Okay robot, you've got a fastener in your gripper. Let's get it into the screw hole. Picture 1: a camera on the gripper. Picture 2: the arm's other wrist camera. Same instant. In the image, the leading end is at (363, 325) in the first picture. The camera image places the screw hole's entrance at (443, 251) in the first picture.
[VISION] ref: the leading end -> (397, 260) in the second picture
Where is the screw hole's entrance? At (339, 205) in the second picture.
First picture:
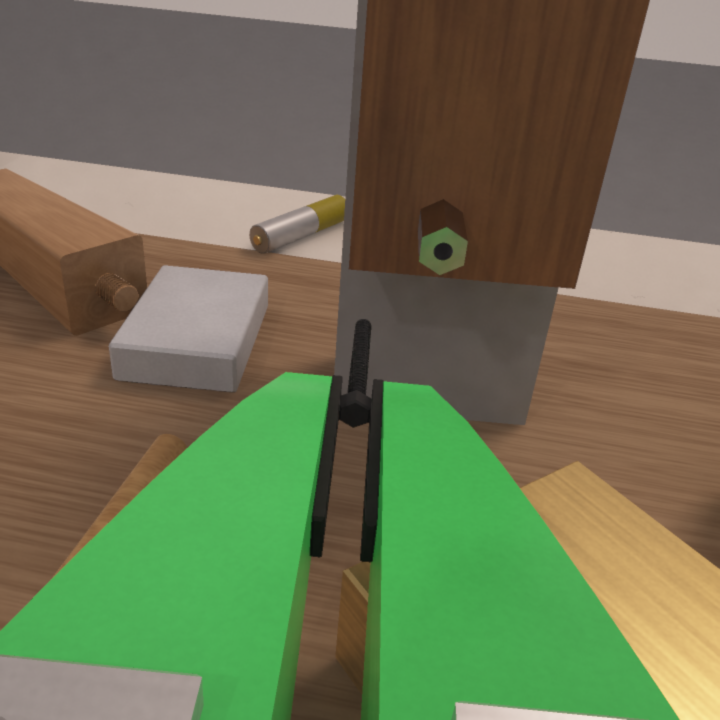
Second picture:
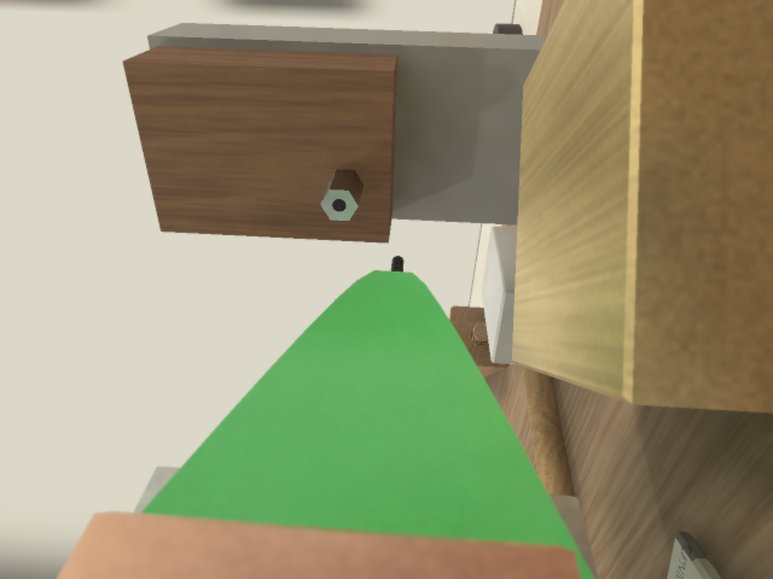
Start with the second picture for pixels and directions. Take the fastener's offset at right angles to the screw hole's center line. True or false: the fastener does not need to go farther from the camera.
True

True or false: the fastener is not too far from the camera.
False
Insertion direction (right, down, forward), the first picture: [0.06, -0.54, 0.84]
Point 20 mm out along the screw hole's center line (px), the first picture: (448, 307)
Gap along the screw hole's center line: 2.8 mm
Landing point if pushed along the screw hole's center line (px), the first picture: (364, 317)
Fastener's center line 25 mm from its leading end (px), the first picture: (355, 408)

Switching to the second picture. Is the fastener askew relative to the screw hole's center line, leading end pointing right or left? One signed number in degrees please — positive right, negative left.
0
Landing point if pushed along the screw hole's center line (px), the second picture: (398, 255)
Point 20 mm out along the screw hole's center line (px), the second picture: (326, 245)
